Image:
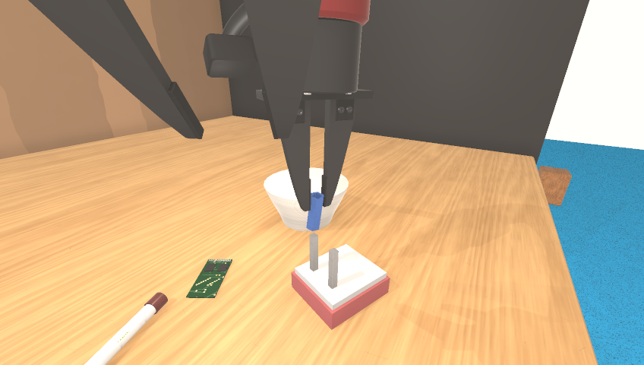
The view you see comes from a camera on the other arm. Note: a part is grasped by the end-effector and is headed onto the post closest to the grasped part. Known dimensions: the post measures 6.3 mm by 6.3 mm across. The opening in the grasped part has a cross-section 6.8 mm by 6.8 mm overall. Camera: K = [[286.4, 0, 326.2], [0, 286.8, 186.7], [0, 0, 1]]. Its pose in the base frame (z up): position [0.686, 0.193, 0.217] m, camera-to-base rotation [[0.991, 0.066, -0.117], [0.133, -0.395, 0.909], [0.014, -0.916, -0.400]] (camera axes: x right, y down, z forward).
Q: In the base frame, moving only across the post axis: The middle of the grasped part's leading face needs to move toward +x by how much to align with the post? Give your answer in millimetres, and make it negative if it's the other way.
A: 0.4

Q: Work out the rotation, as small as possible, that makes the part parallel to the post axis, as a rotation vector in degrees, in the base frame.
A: [-8, -8, 0]

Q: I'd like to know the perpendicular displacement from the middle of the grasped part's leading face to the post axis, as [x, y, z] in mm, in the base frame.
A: [0.4, 2.3, 0.0]

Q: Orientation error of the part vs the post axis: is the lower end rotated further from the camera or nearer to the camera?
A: Further

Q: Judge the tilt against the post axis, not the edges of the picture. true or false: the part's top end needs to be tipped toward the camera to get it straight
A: false

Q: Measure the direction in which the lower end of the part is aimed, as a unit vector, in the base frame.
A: [-0.13, 0.13, -0.98]

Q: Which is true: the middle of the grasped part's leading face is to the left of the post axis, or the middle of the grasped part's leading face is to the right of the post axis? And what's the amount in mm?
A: 0.8 mm left

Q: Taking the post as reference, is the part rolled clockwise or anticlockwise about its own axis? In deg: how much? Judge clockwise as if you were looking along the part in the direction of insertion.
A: Can't tell exactly from this view: probably between 14° anticlockwise and 46° anticlockwise. A closer look or another angle would help.

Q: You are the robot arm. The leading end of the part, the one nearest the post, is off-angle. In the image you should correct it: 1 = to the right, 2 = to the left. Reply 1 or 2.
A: 1

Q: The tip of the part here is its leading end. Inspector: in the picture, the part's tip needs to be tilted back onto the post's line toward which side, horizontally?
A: Right

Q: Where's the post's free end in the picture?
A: [313, 235]

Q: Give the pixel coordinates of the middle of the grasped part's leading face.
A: [312, 226]

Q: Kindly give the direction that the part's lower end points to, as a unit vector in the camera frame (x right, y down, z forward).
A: [-0.13, 0.84, 0.53]

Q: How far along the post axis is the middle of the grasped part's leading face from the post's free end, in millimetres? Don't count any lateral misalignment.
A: 10.8 mm

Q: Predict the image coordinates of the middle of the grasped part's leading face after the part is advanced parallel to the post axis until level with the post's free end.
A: [312, 236]

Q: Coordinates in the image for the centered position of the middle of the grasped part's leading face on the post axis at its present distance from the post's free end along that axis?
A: [313, 225]
